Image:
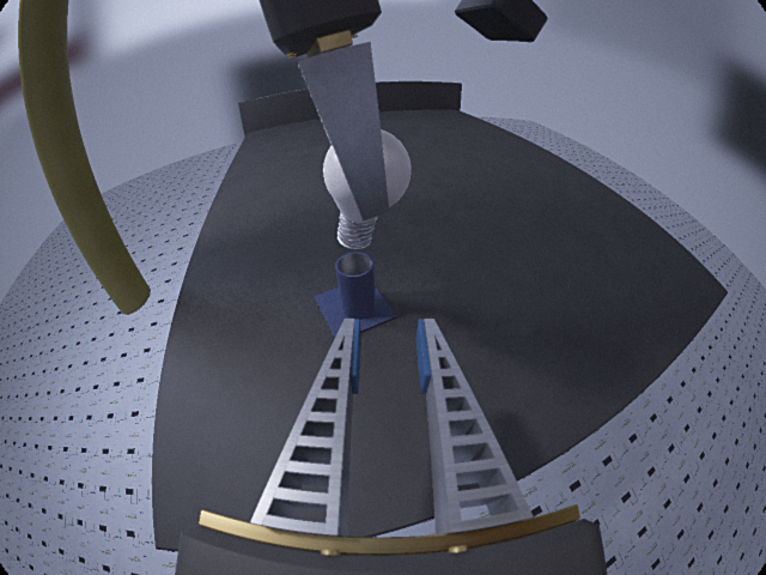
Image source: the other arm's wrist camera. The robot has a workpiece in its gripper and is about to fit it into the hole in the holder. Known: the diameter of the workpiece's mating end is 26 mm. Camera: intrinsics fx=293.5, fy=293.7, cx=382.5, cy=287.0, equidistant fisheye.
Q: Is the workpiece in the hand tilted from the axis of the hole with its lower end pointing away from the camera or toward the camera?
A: away

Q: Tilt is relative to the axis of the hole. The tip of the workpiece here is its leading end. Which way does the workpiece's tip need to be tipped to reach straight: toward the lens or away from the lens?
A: Toward the lens, by 8.8°.
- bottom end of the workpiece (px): (354, 238)

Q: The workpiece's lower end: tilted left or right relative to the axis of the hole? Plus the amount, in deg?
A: left, 11.7°

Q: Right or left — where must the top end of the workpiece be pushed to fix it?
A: It must be pushed to the left.
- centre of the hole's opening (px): (354, 263)
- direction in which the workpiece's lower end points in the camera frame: [-0.20, 0.61, 0.76]
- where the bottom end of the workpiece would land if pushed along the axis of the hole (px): (356, 263)
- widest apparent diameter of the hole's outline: 34 px
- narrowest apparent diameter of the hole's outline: 22 px
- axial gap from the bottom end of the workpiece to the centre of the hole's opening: 24.4 mm
